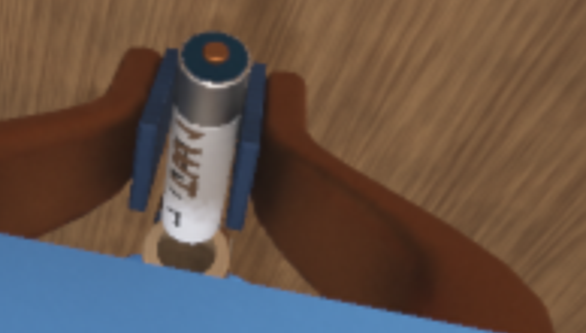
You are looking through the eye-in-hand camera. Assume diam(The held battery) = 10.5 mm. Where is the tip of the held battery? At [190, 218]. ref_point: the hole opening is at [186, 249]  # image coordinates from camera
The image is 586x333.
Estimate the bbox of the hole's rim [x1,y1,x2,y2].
[156, 223, 216, 276]
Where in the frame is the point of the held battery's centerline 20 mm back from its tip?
[200, 154]
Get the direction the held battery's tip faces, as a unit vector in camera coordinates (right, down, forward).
[-0.02, 0.63, 0.77]
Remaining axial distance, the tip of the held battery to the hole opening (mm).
9.0 mm
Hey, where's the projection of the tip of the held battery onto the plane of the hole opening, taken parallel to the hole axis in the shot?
[187, 243]
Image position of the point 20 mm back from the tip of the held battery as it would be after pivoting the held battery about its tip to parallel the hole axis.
[200, 154]
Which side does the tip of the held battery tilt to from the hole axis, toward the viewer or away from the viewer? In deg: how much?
0°
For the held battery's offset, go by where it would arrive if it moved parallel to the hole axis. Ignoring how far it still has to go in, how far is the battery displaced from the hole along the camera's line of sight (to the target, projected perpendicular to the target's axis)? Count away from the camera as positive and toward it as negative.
+1.4 mm
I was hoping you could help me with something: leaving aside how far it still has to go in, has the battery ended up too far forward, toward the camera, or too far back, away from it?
back
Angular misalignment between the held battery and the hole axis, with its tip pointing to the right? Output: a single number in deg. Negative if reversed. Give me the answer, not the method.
0
